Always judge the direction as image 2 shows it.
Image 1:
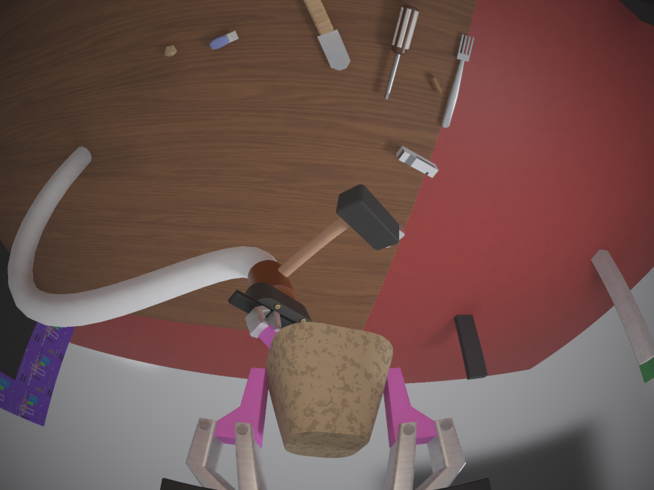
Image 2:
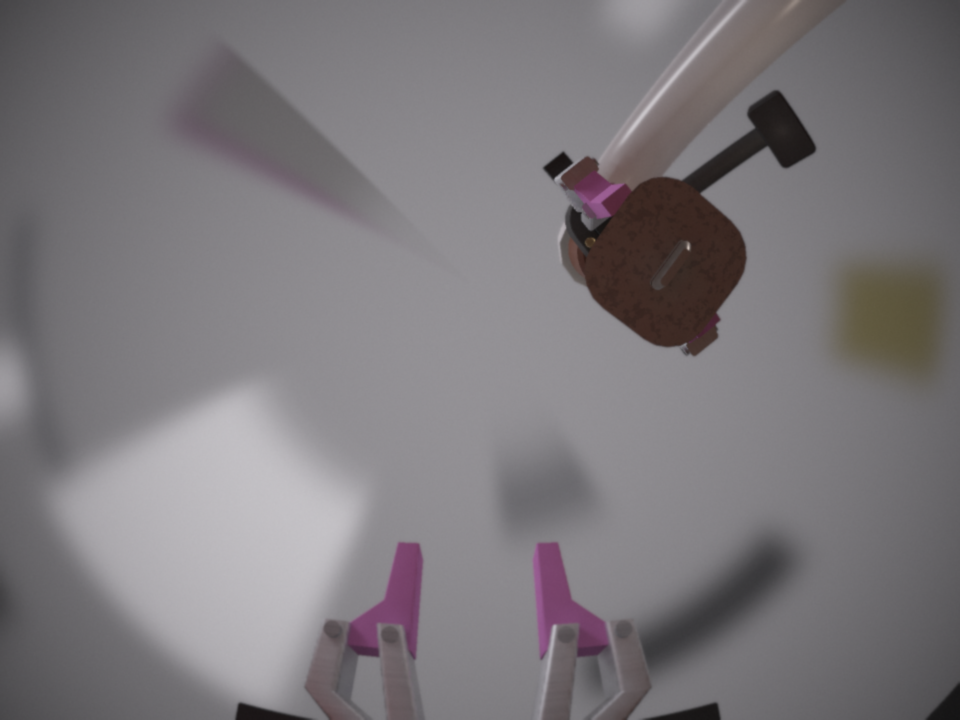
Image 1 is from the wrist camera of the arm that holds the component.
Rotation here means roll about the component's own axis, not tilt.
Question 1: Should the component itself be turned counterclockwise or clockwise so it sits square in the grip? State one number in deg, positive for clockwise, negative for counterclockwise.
16.1
